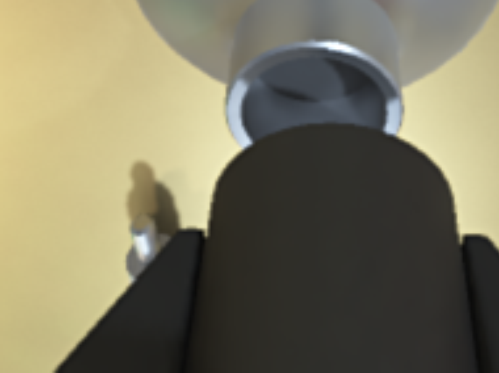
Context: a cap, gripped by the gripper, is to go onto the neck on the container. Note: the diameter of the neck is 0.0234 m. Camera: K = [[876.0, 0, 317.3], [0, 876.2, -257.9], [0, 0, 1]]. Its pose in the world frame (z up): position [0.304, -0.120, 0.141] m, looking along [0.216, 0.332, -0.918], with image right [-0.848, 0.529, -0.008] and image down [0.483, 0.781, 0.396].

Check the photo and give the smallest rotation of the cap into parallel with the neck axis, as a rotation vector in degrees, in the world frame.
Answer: [0, -1, 0]
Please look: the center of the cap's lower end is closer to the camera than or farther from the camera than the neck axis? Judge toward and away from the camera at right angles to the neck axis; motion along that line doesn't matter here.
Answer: Farther
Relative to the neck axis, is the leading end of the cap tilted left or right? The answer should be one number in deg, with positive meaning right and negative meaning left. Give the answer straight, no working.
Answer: +1
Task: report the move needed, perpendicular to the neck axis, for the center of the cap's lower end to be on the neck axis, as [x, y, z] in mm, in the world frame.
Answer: [-0.1, -4.7, 0.0]
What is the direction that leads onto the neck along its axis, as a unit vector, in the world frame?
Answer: [0.00, 0.00, -1.00]
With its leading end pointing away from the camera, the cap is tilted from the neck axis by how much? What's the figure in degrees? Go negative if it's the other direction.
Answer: -1
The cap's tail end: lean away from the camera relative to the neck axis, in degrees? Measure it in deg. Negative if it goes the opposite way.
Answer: +1
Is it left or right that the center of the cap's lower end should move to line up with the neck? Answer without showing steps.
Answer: Left
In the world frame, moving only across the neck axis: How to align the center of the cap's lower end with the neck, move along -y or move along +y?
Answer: -y
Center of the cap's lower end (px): [332, 209]
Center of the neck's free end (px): [314, 114]
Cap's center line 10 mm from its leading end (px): [332, 291]
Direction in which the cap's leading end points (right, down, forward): [0.02, -0.41, 0.91]
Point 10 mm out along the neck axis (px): [313, 180]
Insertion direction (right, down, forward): [0.01, -0.40, 0.92]
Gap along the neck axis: 10.7 mm
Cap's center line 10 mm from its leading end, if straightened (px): [333, 290]
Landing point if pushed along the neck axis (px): [332, 137]
